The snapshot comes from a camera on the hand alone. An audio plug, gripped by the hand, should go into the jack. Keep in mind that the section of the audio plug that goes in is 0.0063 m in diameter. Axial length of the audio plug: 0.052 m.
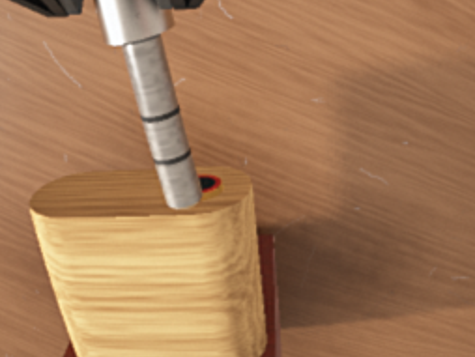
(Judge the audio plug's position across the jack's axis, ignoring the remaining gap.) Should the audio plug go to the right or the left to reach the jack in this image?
The right

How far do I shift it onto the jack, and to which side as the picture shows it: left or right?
3.1 mm to the right

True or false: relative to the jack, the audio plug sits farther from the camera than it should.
False

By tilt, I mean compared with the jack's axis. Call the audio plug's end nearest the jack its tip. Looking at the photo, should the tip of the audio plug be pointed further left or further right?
It should be pointed further left.

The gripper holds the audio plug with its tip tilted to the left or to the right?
The tip is tilted to the right.

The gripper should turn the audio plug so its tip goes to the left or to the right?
So the tip goes to the left.
